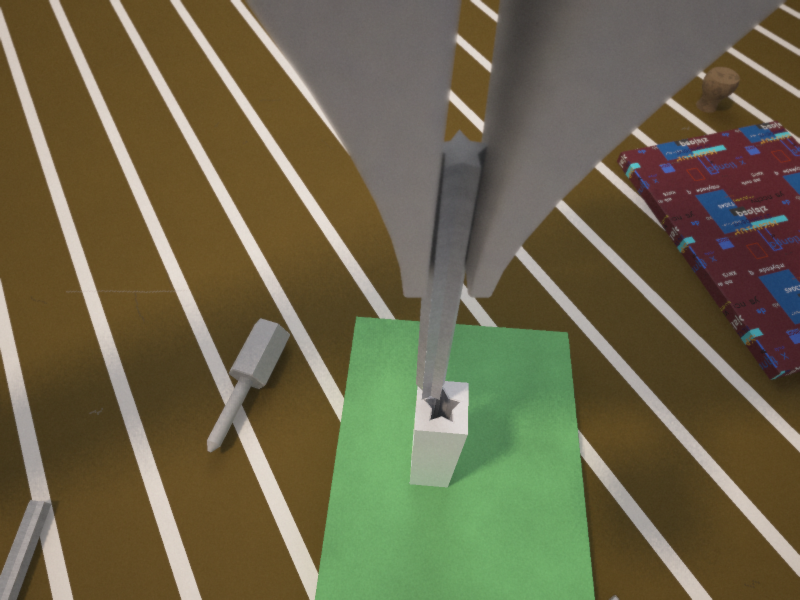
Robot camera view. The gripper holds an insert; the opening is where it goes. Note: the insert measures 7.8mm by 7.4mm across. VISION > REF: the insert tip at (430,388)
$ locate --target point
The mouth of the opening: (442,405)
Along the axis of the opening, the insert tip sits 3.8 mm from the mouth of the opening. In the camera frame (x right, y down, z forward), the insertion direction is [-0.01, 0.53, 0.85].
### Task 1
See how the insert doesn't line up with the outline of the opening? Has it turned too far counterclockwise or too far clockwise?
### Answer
counterclockwise
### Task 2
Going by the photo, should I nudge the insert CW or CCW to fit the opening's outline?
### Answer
Nudge it 5° CW.
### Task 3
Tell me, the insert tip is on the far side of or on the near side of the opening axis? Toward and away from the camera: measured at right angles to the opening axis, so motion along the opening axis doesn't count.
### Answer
Far side
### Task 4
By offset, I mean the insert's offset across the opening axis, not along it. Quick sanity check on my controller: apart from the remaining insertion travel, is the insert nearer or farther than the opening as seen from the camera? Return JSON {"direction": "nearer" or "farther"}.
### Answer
{"direction": "farther"}
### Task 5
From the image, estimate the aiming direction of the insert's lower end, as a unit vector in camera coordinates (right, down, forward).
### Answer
[0.00, 0.53, 0.85]
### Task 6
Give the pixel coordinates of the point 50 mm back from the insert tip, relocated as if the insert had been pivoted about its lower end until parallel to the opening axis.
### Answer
(444,286)
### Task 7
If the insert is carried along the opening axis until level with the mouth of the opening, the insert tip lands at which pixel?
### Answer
(429,393)
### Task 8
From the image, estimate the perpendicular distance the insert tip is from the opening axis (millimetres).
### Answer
4.9 mm
